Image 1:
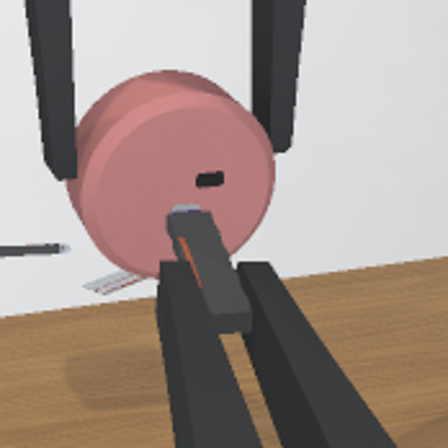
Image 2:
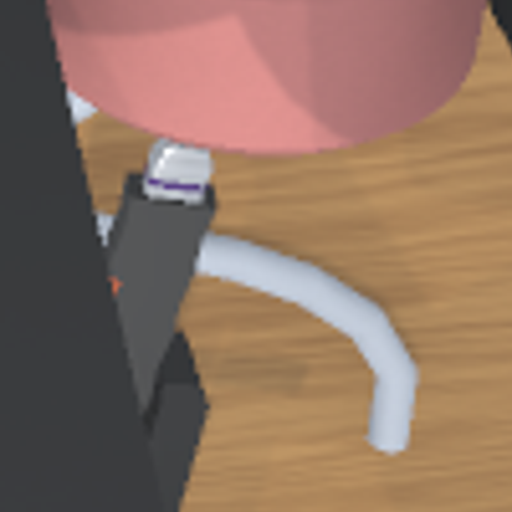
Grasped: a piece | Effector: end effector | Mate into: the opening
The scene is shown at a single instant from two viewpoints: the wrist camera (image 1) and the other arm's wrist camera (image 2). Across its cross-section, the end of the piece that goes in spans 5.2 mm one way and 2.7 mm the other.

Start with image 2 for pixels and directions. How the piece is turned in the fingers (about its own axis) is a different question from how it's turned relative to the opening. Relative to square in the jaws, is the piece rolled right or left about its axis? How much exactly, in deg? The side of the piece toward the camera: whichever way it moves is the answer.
6° left
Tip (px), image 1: (184, 208)
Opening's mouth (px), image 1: (210, 179)
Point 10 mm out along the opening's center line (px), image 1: (228, 200)
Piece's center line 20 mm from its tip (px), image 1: (203, 260)
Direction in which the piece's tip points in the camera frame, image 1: [0.00, -0.47, 0.88]
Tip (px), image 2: (187, 141)
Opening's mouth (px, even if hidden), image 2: (303, 43)
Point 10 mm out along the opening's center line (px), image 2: (288, 138)
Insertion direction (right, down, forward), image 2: [0.00, -0.84, -0.54]
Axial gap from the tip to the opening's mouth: 10.6 mm
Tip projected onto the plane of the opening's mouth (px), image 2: (200, 42)
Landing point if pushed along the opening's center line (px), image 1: (166, 186)
